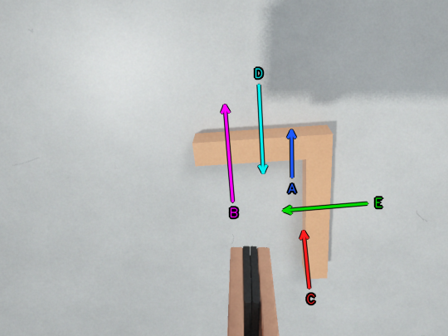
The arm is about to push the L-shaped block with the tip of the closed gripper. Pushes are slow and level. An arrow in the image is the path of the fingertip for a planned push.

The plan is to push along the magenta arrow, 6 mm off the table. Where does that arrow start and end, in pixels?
From (232, 201) to (224, 105)

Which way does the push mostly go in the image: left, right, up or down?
up

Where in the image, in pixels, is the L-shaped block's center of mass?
(291, 185)

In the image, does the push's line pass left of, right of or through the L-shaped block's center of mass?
Left of it

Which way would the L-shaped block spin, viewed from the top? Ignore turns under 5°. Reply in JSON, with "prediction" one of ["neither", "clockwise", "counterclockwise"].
{"prediction": "clockwise"}
